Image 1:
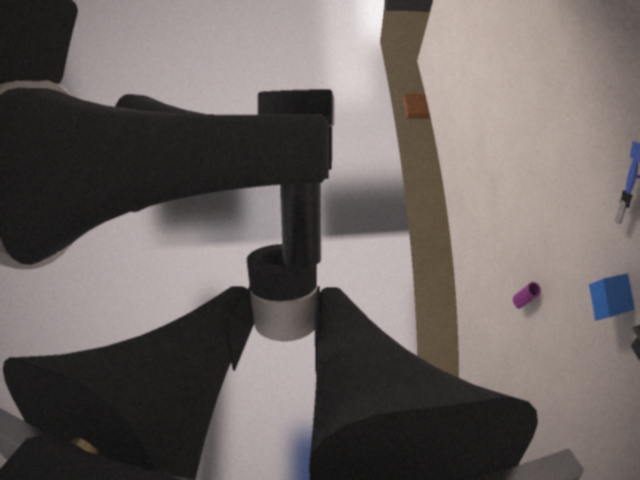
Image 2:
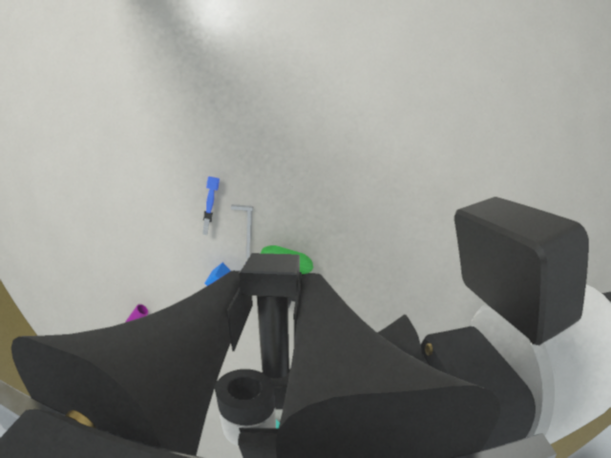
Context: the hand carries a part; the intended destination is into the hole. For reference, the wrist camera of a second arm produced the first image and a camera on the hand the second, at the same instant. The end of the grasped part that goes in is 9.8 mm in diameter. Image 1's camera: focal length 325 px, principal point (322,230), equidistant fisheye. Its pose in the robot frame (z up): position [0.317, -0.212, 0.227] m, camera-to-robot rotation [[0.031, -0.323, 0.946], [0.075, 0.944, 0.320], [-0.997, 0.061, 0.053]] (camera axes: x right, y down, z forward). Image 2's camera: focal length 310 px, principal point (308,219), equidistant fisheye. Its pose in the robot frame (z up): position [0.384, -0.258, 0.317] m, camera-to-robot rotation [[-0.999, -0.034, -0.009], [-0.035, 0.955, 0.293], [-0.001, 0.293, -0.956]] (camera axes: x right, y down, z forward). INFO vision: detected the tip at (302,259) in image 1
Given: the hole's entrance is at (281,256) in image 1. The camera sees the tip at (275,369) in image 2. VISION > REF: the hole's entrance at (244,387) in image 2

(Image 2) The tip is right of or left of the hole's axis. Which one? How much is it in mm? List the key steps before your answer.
Tip at (275,369), hole at (244,387)
Gap along the axis ≈ 3.5 mm
Pushed straight in, it lands at (275,376)
Its miss has a component of 32.2 px right
Scale that way ≈ 2.87 px/mm
Offset = 32.2 / 2.87 = 11.2 mm
Final answer: right, 11.2 mm

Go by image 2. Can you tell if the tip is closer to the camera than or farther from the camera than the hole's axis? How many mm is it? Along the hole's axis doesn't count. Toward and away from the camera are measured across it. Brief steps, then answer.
Image 2: tip at (275,369), hole at (244,387)
Image 1: tip at (302,259), hole at (281,256)
Let g be the gap along the axis, d the offset away from image 2's camera, and s the offset to the right in image 2
s ≈ 11.2 mm
In image 2 it looks 5.6 mm out along the axis: 0.72 g + 0.7 d - 0.05 s = 5.6
In image 1 it looks 5.2 mm across the axis (right is positive): 1.0 d - 0.01 s = 5.2
Solving: g = 3.4 mm, d = 5.3 mm
Final answer: farther, 5.3 mm

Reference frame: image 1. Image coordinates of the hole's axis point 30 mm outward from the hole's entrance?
(276,151)

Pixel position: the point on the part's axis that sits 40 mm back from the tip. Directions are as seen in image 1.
(299,97)

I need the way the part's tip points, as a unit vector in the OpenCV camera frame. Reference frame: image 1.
[0.00, 0.95, 0.30]

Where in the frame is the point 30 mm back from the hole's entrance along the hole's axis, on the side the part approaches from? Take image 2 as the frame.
(237,314)

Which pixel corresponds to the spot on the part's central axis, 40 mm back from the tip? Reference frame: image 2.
(271,264)

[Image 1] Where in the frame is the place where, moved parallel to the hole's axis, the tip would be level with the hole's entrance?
(302,272)
